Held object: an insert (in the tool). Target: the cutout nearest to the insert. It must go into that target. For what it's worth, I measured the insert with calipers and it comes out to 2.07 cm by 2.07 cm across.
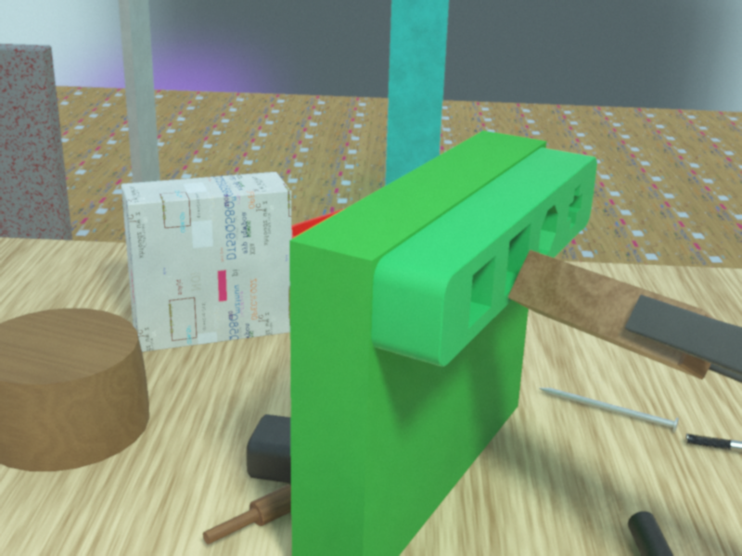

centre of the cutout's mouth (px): (517, 259)
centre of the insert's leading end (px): (531, 281)
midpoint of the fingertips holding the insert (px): (651, 323)
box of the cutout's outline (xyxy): [504, 222, 531, 296]
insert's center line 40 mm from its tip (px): (612, 311)
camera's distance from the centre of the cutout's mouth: 38.0 cm
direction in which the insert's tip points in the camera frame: [-0.64, -0.28, 0.72]
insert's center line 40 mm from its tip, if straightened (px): (629, 304)
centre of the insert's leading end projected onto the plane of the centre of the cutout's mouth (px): (519, 278)
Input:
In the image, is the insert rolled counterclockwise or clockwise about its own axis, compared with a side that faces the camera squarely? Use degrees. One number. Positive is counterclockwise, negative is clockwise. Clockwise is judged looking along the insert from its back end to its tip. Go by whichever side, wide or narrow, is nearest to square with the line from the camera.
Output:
-6
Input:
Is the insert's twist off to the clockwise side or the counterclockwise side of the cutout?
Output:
clockwise
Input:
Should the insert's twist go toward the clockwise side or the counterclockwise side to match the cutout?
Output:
counterclockwise
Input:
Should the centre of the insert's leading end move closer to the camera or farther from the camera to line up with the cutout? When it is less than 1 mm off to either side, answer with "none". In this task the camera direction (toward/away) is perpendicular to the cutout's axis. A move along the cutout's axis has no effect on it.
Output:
closer
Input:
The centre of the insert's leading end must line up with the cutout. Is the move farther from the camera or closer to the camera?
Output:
closer
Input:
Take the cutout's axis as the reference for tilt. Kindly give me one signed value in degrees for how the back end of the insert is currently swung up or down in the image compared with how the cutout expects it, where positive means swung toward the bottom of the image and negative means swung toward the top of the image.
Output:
+6°
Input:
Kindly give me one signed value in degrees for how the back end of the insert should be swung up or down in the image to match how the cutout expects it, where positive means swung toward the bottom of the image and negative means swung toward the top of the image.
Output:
-6°
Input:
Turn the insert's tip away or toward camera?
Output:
toward
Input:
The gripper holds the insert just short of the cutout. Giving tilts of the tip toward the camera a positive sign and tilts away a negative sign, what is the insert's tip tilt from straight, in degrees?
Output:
-21°
